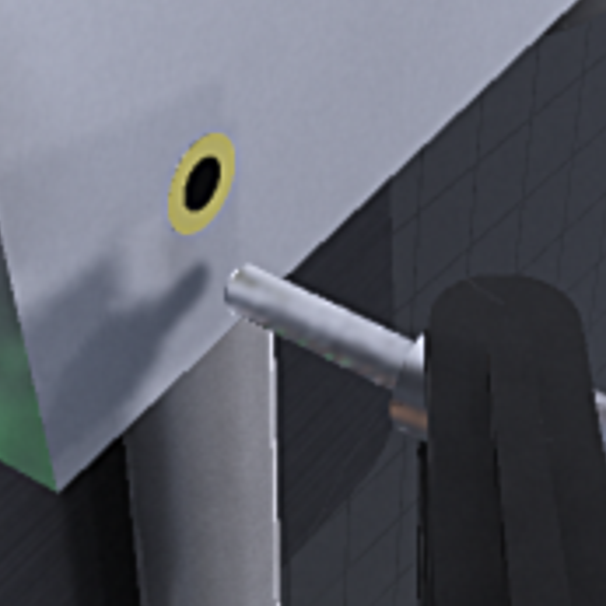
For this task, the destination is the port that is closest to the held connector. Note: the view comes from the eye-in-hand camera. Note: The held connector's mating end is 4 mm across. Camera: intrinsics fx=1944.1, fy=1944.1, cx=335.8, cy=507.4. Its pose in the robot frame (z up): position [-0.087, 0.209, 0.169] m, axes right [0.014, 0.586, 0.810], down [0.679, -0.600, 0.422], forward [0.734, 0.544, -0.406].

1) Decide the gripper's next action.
Shift the held connector 6.1 mm up in the image and 6.1 mm toward the camera. Then push it straight in.
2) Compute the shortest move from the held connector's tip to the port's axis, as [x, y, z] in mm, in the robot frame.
[-8.6, 0.3, 0.0]
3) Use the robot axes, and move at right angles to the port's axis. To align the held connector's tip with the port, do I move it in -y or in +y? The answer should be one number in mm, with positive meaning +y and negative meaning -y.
0.3
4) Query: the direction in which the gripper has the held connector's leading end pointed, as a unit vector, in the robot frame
[0.00, 0.00, -1.00]
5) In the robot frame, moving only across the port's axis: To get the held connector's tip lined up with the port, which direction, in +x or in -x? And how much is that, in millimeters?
-x, 8.6 mm
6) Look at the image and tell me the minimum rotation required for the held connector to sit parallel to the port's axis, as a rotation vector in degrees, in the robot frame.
[0, 0, 0]
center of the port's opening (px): (201, 183)
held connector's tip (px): (235, 285)
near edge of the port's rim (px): (187, 176)
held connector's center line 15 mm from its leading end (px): (391, 360)
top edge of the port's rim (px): (214, 156)
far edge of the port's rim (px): (215, 190)
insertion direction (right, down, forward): [-0.81, -0.42, 0.41]
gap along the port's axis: 2.9 mm
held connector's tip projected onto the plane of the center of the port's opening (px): (206, 272)
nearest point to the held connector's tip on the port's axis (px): (231, 197)
